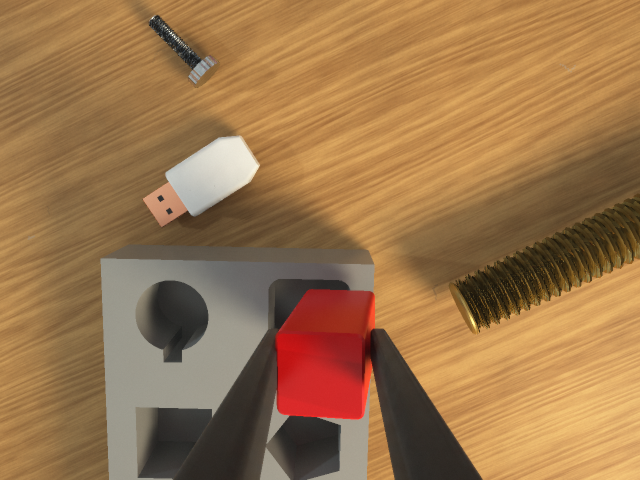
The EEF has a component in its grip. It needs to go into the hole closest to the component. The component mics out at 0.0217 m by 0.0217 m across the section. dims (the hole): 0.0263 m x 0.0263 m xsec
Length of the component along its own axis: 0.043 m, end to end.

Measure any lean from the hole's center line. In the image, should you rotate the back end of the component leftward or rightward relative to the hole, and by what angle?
Rightward, 8.2°

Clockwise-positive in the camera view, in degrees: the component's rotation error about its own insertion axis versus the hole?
-1.7°

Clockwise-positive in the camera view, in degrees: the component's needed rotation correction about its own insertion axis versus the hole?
1.7°

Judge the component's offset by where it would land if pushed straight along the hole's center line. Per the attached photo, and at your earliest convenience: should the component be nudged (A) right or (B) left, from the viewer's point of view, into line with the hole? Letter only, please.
B
